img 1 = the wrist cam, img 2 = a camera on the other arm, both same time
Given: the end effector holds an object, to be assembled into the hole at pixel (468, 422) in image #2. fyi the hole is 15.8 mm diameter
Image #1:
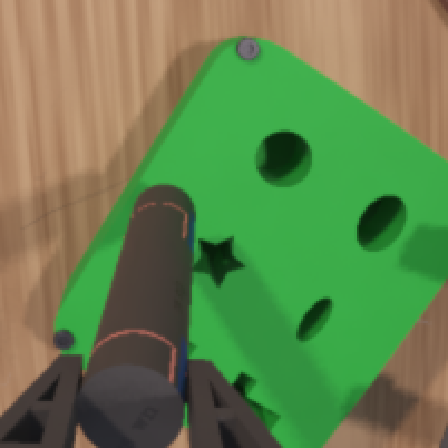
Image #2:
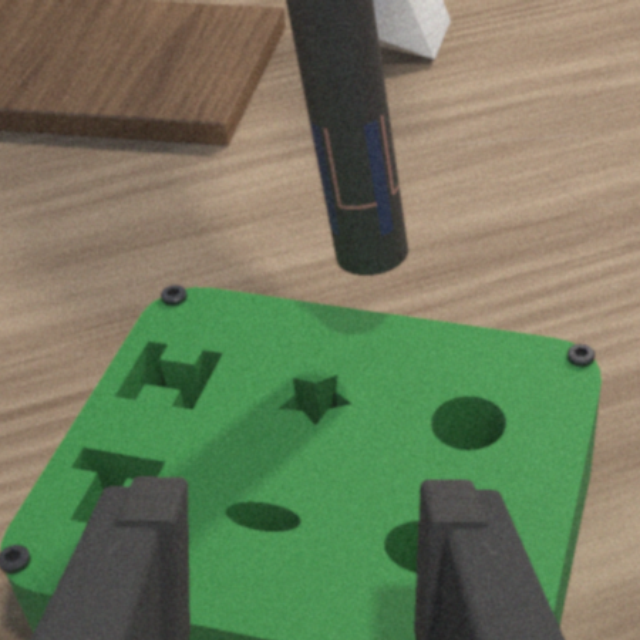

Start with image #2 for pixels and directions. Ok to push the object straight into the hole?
No. Swing the object's back end 4.6° right and 2.6° towards the camera, pivoting on its tip. Move the object 19 mm right and 29 mm towards the camera. Then guide it straight in.
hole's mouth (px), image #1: (284, 159)
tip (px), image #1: (164, 214)
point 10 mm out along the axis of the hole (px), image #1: (289, 165)
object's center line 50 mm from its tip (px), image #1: (151, 289)
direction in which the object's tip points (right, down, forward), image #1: [0.07, -0.38, 0.92]
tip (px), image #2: (372, 253)
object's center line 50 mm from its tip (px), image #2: (334, 31)
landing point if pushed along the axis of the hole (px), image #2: (378, 334)
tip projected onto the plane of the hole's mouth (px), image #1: (162, 195)
